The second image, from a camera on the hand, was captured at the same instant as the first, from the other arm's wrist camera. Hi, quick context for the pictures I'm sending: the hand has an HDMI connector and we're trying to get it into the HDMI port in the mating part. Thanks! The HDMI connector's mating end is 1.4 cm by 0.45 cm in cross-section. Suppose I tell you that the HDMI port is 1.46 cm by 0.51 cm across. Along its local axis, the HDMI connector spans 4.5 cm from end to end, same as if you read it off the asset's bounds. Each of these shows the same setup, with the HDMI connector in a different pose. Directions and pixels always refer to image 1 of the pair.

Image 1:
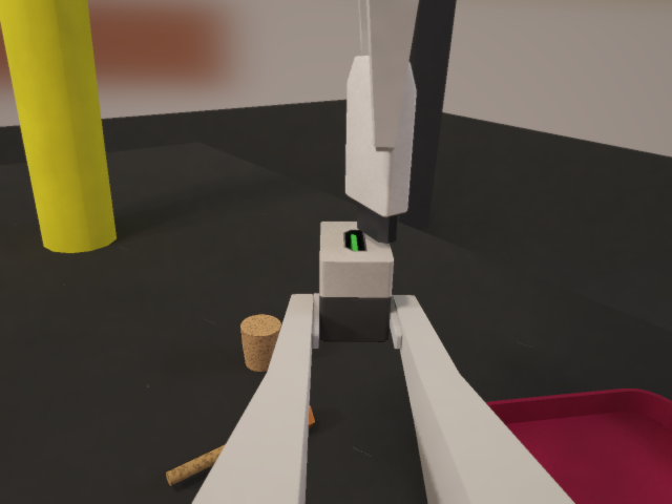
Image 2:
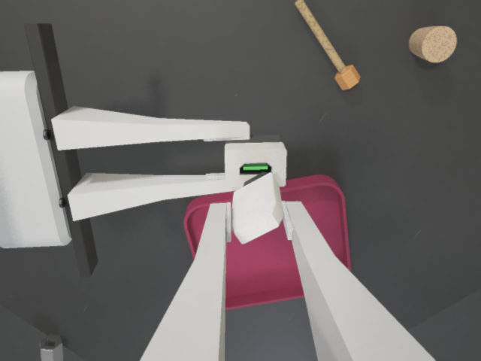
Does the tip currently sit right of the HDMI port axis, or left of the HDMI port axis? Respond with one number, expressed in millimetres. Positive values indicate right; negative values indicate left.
5
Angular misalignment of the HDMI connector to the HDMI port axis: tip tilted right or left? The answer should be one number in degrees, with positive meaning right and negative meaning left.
0
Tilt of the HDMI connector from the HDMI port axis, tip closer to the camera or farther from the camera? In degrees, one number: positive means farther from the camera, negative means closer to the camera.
3
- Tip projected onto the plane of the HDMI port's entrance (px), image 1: [373, 240]

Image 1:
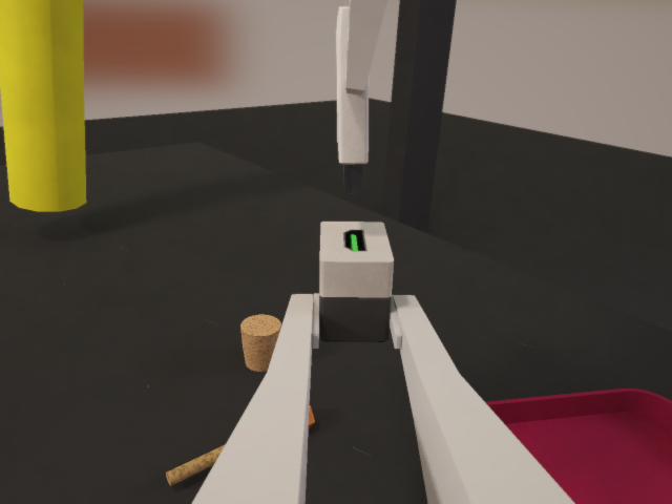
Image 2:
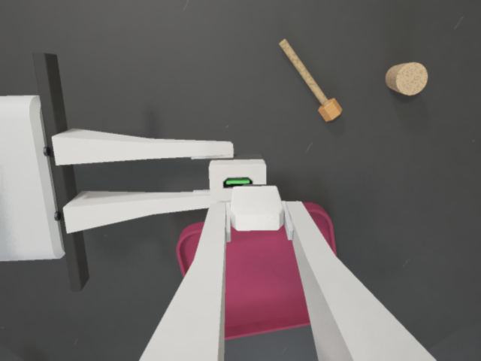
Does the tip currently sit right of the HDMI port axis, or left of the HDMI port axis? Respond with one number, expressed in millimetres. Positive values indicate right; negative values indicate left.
-1
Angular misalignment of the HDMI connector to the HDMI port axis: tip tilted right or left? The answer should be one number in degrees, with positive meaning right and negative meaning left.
2
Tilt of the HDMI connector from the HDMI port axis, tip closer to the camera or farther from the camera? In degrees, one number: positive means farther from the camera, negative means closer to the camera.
2
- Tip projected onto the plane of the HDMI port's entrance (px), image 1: [351, 229]

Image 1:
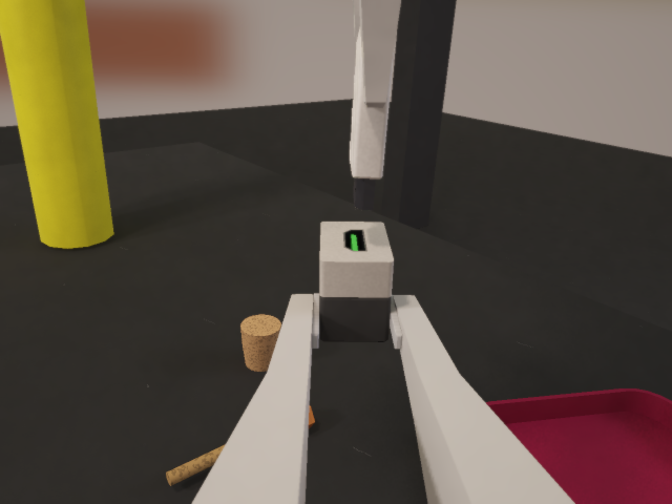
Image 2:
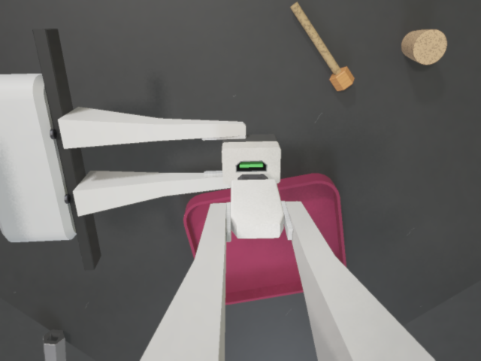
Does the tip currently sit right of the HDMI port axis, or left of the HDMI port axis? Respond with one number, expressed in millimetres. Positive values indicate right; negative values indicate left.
2
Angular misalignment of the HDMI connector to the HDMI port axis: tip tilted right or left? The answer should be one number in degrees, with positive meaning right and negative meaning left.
-2
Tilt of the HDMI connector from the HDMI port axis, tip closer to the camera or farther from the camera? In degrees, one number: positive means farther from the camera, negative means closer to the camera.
0
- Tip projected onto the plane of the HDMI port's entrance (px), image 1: [360, 240]

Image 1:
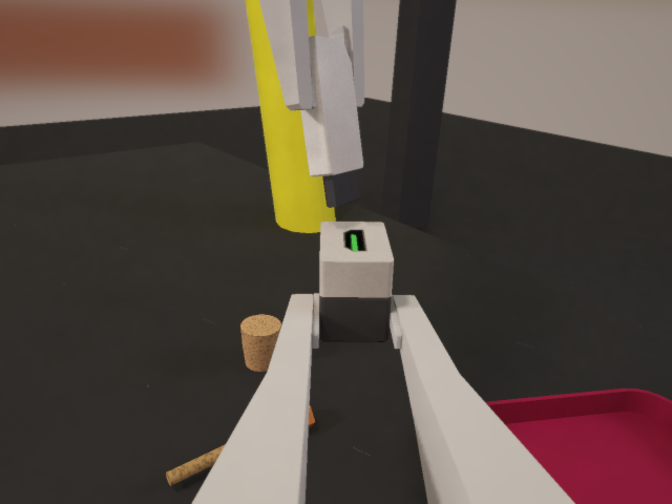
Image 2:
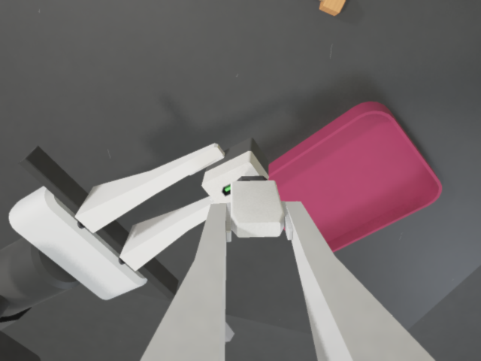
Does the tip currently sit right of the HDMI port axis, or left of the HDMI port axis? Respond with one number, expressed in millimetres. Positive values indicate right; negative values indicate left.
-4
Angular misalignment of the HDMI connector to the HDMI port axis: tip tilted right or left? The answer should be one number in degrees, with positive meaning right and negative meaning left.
9
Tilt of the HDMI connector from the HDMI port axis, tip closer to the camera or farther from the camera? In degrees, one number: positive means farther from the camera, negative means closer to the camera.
-12
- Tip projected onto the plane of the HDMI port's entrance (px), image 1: [341, 223]

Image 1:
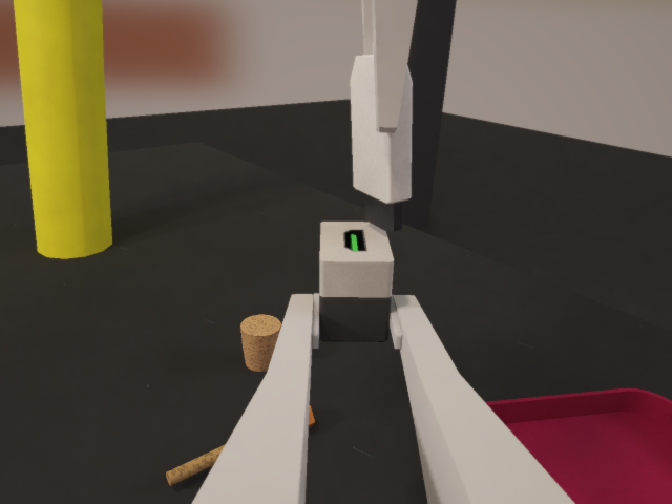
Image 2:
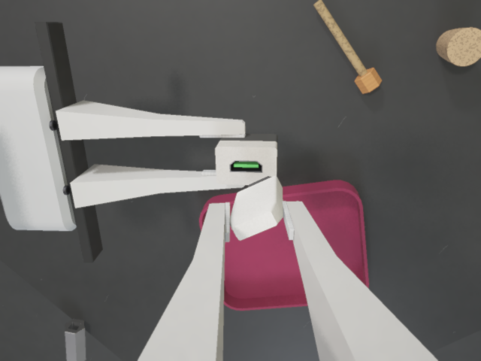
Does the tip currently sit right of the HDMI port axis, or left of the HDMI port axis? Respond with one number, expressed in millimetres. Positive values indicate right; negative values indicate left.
7
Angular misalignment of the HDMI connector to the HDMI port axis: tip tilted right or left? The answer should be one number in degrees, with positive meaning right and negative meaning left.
4
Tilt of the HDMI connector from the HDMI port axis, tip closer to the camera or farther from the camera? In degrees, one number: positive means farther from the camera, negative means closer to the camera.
-1
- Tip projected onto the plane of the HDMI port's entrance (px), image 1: [380, 230]

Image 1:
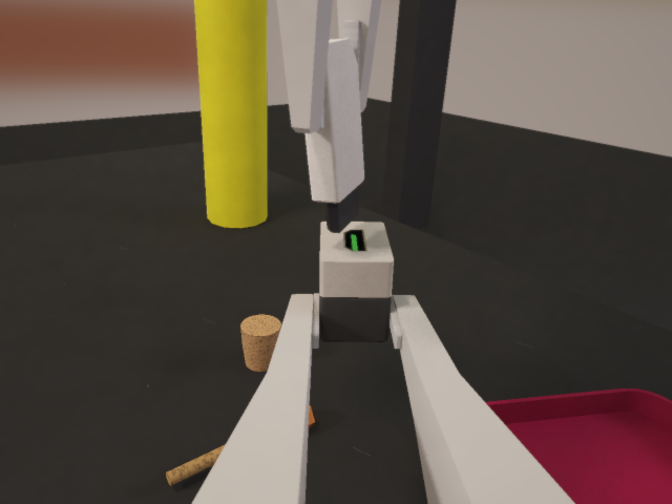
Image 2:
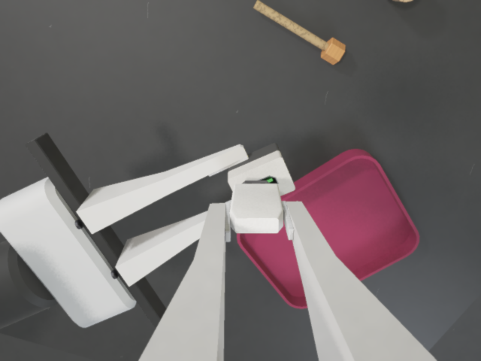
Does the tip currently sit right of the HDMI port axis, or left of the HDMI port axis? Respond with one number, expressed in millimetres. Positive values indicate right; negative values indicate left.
-3
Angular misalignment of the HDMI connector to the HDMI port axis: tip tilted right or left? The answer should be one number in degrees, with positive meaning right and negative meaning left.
6
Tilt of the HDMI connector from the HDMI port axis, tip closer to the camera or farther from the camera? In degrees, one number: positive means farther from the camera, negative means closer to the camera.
1
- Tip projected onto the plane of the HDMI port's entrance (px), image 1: [341, 242]
